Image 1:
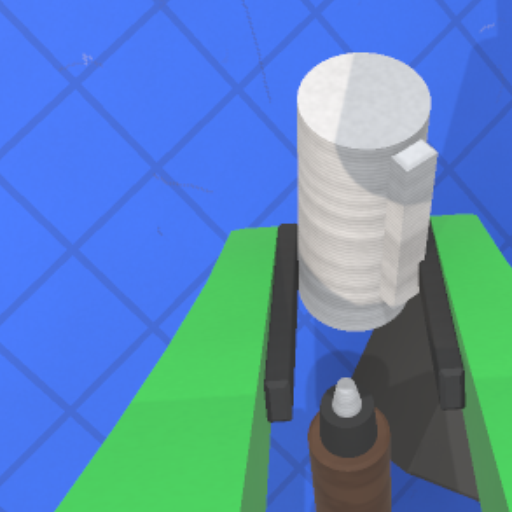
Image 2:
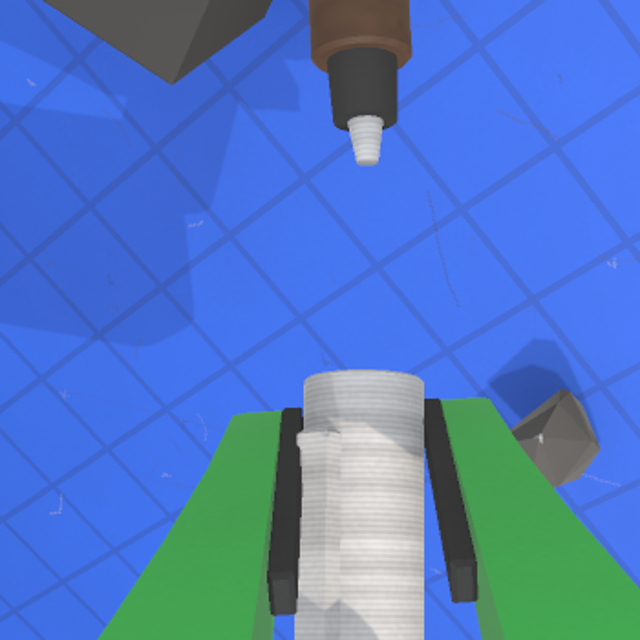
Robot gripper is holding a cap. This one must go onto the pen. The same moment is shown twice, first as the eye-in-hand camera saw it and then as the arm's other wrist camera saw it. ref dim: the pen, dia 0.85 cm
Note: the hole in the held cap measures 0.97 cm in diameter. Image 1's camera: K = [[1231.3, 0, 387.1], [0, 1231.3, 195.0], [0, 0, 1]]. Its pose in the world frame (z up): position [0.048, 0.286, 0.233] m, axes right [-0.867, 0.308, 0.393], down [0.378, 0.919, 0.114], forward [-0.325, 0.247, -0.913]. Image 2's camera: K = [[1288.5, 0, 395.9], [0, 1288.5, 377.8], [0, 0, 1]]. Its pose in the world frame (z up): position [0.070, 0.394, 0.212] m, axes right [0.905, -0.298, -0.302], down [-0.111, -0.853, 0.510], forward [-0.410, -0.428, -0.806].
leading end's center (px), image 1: (354, 285)
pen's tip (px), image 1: (345, 385)
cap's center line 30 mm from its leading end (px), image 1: (363, 116)
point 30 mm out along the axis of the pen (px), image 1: (337, 248)
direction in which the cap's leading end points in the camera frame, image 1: [-0.05, 0.63, 0.77]
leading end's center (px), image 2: (364, 380)
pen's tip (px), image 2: (367, 162)
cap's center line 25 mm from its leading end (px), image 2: (362, 604)
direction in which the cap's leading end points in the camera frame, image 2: [0.00, -0.98, 0.19]
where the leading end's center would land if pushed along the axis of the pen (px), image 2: (352, 155)
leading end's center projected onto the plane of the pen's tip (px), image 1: (359, 403)
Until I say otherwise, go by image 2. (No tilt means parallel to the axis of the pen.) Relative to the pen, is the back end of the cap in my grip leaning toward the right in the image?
No
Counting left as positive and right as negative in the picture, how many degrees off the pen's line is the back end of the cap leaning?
3°
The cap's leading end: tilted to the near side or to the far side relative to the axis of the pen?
far side
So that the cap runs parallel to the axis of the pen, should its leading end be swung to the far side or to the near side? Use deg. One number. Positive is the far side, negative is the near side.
-2
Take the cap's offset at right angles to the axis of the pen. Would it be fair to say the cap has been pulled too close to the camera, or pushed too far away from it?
pulled
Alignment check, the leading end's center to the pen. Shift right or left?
right
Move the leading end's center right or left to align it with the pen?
right
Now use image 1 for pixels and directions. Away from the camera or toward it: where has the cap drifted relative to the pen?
Toward it
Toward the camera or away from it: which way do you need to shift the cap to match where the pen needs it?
Away
